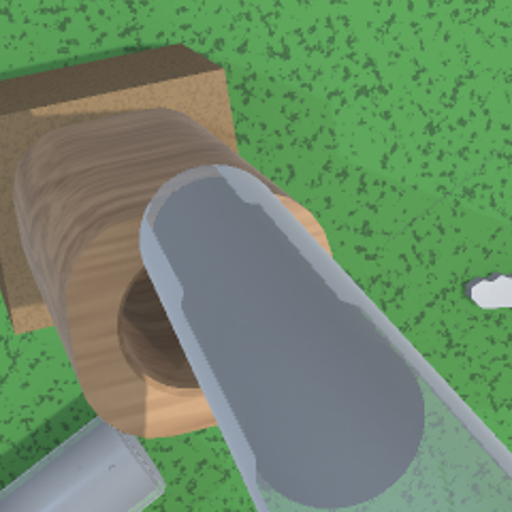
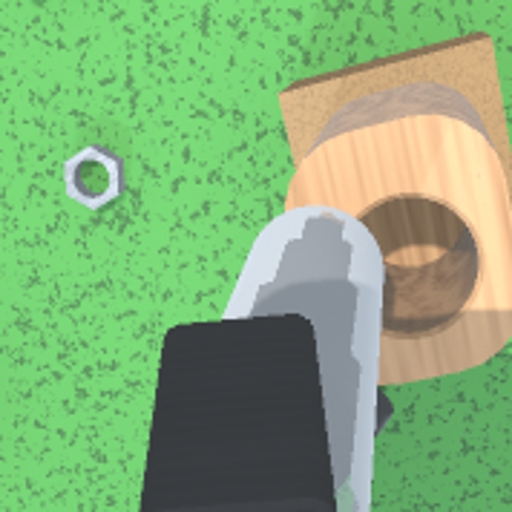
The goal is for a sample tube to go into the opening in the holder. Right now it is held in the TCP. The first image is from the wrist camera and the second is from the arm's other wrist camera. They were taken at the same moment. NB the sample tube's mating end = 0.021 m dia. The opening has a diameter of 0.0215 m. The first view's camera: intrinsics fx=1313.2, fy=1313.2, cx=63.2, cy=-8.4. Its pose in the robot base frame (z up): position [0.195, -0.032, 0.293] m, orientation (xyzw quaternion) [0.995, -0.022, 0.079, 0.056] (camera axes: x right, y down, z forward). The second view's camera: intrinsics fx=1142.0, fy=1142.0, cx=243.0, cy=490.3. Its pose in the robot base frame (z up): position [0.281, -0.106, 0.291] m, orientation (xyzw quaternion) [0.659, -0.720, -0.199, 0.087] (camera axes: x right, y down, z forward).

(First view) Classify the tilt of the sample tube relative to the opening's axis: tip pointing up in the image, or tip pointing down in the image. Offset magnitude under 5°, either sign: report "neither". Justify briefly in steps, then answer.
Tip at (211, 234)
50 mm back along its center line: (305, 377)
If it were straight, that would be at (339, 372)
The difference has a component of 3.2 px down in the image
At about 9.15 px/mm, that's 3.2 / 9.15 = 0.3 mm
Its rear end leans asin(0.3 / 50) = 0° that way
Answer: neither

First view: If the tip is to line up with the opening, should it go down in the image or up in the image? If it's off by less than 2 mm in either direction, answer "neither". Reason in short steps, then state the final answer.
Tip at (211, 234), opening at (194, 320)
Gap along the axis ≈ 4.5 mm
Pushed straight in, it lands at (203, 226)
Its miss has a component of 94.3 px up in the image
Scale that way ≈ 6.62 px/mm
Offset = 94.3 / 6.62 = 14.2 mm
Answer: down

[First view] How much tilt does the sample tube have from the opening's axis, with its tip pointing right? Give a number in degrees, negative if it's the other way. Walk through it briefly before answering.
Tip at (211, 234)
50 mm back along its center line: (305, 377)
If it were straight, that would be at (339, 372)
The difference has a component of 32.8 px left
At about 9.11 px/mm, that's 32.8 / 9.11 = 3.6 mm
Its rear end leans asin(3.6 / 50) = 4° that way, so its tip points right
Answer: 4

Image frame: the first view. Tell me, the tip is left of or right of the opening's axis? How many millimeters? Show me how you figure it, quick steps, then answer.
Tip at (211, 234), opening at (194, 320)
Gap along the axis ≈ 4.5 mm
Pushed straight in, it lands at (203, 226)
Its miss has a component of 7.5 px right
Scale that way ≈ 6.64 px/mm
Offset = 7.5 / 6.64 = 1.1 mm
Answer: 1.1 mm right
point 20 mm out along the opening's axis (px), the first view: (233, 374)
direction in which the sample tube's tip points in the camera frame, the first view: [-0.09, -0.12, 0.99]
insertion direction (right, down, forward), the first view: [-0.16, -0.11, 0.98]
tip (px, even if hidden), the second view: (315, 271)
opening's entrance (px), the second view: (409, 267)
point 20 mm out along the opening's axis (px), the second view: (408, 299)
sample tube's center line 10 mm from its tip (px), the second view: (310, 291)
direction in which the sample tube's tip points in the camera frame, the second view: [0.13, -0.47, 0.88]
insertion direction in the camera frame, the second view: [0.14, -0.40, 0.91]
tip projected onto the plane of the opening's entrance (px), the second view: (317, 265)
